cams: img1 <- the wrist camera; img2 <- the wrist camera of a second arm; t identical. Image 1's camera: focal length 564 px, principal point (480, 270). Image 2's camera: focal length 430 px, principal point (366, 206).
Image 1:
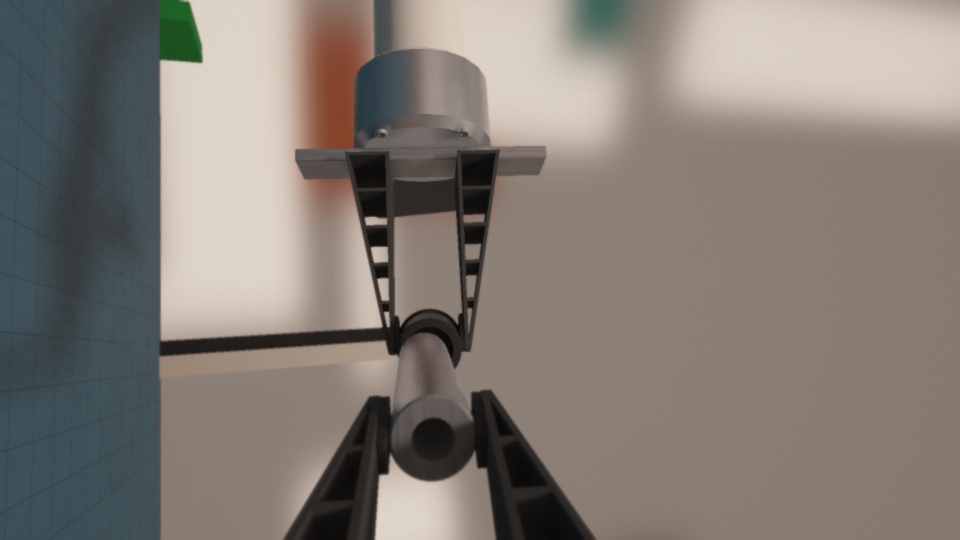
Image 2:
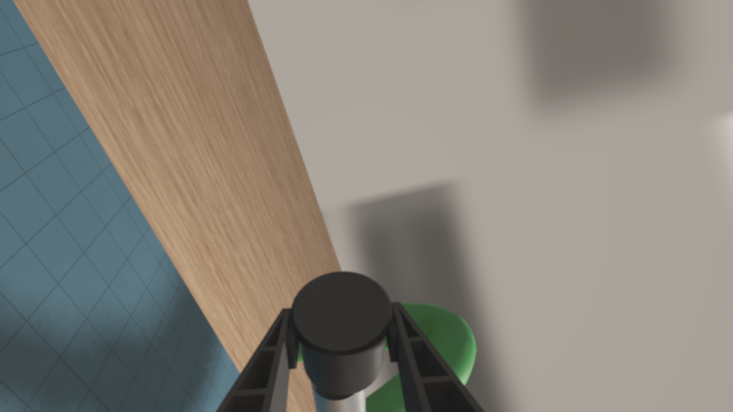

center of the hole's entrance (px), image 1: (429, 350)
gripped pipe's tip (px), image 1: (423, 356)
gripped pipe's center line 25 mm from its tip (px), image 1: (425, 370)
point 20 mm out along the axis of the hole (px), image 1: (430, 359)
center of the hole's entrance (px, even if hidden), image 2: (343, 356)
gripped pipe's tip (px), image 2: (337, 373)
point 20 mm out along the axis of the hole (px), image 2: (344, 388)
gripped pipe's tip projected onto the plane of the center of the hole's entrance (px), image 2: (336, 355)
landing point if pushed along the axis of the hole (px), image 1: (423, 351)
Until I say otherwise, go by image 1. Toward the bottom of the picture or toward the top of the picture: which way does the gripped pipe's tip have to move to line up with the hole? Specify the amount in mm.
0.6 mm up
